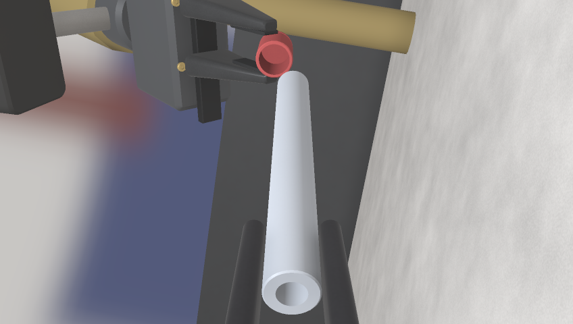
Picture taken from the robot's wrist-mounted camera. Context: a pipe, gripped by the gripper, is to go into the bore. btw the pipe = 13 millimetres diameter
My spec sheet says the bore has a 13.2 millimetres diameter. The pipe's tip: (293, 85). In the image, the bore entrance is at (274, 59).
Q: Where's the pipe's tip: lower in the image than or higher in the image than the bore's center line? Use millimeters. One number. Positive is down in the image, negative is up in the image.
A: 8.3

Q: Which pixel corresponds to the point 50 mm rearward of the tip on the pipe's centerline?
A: (292, 141)

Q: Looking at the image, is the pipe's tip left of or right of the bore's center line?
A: Right

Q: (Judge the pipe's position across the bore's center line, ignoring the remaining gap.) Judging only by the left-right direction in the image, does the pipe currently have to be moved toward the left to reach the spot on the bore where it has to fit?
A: Yes

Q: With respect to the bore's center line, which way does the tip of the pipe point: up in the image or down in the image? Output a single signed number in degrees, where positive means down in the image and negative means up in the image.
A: -6

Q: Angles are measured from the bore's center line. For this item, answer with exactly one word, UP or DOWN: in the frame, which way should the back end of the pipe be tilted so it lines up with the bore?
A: UP

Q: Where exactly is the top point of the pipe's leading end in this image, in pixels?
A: (293, 70)

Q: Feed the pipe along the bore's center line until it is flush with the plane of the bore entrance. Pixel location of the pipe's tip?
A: (293, 78)

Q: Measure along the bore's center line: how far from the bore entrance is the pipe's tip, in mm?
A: Can't tell exactly when looking along the axis: probably 0 to 22 mm. A look from the side would help.

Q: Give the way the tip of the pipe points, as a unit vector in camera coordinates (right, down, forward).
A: [0.00, -0.50, 0.86]

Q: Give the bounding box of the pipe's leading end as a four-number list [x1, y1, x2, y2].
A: [277, 70, 308, 99]
